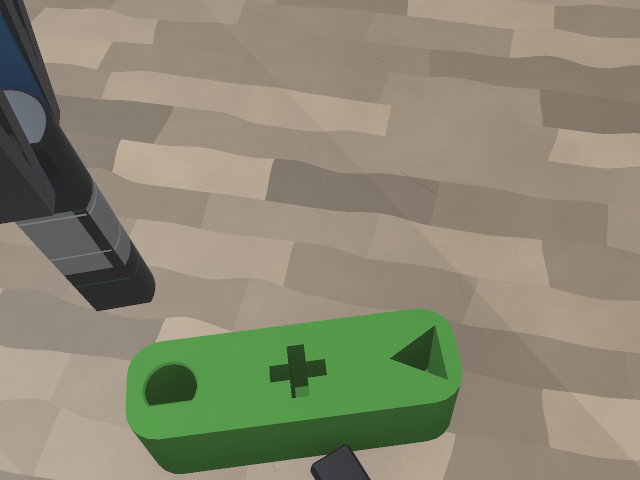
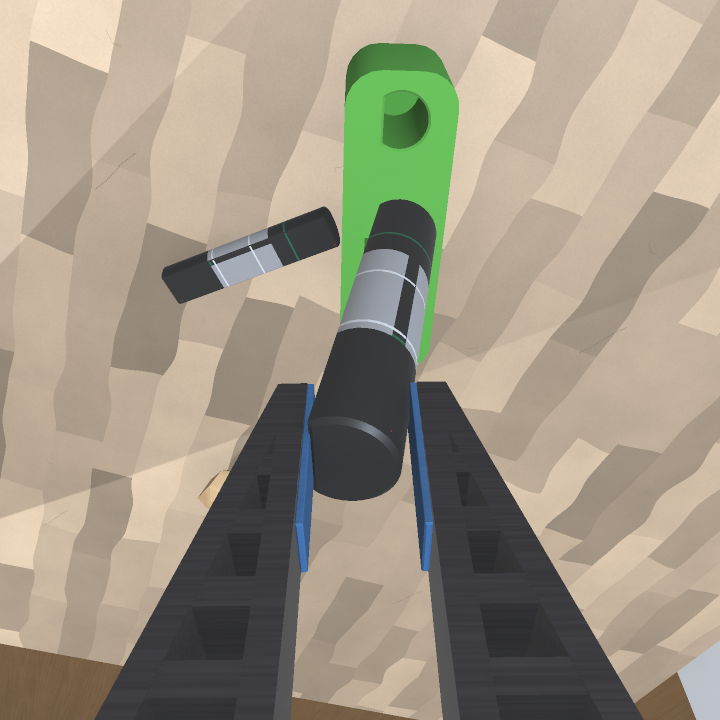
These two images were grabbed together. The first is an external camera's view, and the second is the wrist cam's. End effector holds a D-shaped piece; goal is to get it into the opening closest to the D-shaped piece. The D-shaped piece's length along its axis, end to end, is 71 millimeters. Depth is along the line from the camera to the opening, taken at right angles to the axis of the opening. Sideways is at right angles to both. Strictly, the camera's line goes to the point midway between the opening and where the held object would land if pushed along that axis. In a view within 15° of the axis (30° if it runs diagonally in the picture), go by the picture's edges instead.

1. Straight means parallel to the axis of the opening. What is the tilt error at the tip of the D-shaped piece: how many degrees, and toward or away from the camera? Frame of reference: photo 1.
9° away from the camera
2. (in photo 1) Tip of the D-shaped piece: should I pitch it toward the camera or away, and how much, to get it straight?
Toward, 9°
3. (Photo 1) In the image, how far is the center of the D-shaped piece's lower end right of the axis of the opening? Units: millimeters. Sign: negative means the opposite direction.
1.5
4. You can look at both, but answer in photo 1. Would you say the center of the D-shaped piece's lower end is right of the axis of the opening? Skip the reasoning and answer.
yes
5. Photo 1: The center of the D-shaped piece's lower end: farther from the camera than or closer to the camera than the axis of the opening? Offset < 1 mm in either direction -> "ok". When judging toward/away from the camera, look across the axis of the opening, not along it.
closer
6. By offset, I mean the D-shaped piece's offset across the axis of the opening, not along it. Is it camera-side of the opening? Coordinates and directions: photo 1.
Yes.
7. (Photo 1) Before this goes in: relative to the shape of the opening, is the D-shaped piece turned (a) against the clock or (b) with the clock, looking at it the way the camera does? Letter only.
a
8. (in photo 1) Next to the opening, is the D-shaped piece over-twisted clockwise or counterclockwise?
counterclockwise
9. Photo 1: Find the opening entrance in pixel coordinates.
(170, 387)
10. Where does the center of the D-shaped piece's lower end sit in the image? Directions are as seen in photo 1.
(123, 290)
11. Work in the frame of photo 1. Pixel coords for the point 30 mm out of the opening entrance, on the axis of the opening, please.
(147, 346)
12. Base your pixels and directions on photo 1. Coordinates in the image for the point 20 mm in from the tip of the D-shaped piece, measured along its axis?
(98, 258)
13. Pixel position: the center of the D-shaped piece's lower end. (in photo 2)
(400, 232)
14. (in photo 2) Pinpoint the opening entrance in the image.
(400, 121)
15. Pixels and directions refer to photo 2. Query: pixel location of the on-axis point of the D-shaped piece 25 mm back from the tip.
(385, 289)
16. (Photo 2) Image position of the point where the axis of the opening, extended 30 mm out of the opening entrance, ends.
(407, 157)
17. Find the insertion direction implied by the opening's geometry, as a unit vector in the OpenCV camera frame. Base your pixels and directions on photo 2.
[0.00, -0.60, 0.80]
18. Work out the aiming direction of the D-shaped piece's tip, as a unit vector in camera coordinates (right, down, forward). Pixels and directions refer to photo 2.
[0.17, -0.59, 0.79]
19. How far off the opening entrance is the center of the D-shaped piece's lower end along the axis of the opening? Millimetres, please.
67.3 mm
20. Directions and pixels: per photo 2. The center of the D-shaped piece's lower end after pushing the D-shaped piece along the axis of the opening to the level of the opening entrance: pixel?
(387, 132)
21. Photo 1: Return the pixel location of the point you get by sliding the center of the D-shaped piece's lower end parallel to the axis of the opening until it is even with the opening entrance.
(181, 396)
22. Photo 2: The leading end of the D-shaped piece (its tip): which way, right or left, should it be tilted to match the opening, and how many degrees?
Left, 9°
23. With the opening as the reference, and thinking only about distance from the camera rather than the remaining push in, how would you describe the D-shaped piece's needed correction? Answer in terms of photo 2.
Closer to the camera
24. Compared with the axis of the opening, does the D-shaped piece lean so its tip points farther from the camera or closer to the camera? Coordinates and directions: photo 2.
farther
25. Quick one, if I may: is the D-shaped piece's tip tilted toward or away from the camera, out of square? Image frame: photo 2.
Away
